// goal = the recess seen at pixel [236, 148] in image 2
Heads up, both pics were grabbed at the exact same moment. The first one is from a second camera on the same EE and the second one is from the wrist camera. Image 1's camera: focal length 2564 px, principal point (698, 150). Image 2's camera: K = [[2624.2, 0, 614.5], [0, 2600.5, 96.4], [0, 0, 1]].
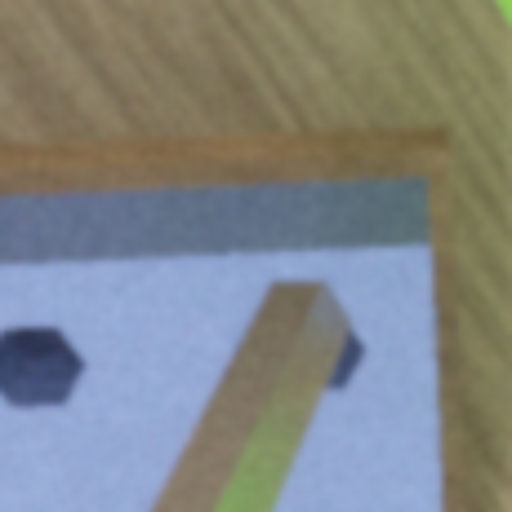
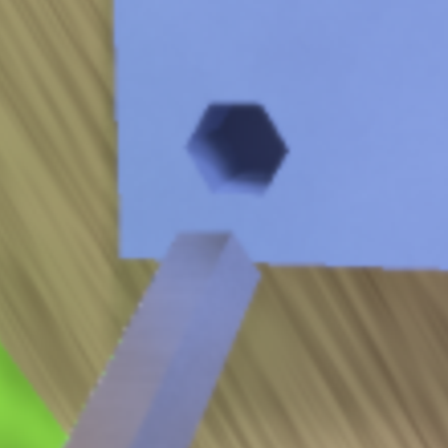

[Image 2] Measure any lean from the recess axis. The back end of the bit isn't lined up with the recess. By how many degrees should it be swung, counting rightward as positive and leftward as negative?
-7°

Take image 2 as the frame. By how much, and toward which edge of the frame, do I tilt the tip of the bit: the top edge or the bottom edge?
7° toward the bottom edge

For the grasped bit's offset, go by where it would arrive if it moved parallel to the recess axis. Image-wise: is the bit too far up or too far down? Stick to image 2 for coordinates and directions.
Too far down

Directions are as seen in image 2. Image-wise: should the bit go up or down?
Up
